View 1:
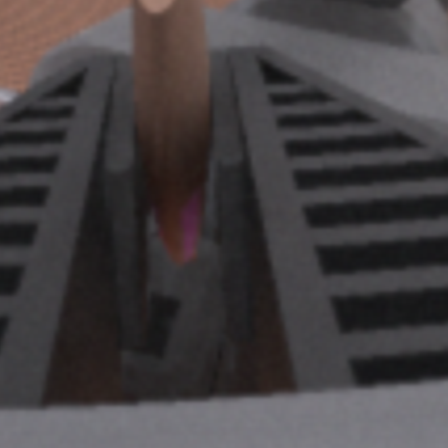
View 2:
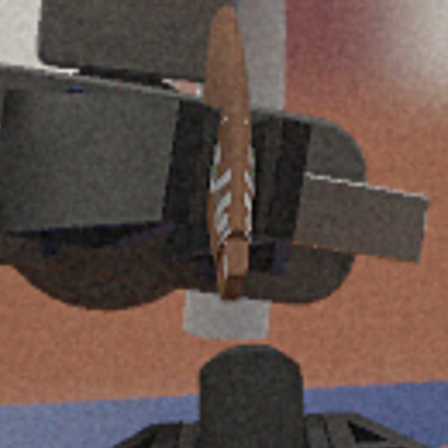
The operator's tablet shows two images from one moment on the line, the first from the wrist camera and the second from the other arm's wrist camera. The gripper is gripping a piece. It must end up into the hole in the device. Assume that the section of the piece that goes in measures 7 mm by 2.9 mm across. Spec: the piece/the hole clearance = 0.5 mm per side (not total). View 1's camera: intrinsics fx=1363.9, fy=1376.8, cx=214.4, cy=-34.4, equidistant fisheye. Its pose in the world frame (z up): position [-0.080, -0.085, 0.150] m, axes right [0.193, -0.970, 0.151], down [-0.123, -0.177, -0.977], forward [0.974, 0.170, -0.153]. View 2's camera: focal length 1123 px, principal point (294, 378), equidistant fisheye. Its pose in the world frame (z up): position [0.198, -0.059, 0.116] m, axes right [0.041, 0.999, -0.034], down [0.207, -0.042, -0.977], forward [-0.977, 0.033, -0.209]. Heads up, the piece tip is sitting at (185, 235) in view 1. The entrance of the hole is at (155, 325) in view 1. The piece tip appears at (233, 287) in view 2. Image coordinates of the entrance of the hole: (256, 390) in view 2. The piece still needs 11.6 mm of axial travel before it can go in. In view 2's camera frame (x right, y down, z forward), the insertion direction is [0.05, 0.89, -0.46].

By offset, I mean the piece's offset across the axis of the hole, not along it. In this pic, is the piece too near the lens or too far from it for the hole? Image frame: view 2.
Too near
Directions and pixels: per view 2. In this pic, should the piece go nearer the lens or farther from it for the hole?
Farther
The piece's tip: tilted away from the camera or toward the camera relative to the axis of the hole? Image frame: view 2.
Toward
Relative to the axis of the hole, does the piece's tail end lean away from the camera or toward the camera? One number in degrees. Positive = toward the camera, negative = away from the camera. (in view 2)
-6.4
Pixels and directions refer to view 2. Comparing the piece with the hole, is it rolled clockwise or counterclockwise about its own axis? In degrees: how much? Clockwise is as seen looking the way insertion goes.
12.1° counterclockwise
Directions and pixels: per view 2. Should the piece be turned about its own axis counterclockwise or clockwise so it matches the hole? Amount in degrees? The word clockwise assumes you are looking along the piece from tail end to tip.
12.1° clockwise
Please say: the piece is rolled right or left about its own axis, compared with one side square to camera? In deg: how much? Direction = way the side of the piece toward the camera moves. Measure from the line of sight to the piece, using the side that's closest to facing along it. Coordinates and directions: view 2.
Unclear from this view: probably between 15.0° left and 14.0° right. A closer look or another angle would help.
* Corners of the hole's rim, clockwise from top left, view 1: (150, 291), (182, 299), (161, 359), (129, 351)
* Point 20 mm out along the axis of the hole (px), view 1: (147, 234)
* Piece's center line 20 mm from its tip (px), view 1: (178, 148)
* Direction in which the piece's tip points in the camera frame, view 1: [0.02, 0.59, 0.81]
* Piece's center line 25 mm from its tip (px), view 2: (227, 148)
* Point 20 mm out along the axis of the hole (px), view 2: (250, 256)
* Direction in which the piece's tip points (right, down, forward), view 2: [0.07, 0.83, -0.56]
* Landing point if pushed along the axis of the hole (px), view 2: (236, 369)
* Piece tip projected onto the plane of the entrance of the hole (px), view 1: (188, 287)
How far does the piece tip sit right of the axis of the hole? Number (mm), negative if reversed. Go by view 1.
4.0
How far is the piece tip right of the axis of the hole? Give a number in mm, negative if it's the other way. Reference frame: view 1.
4.0
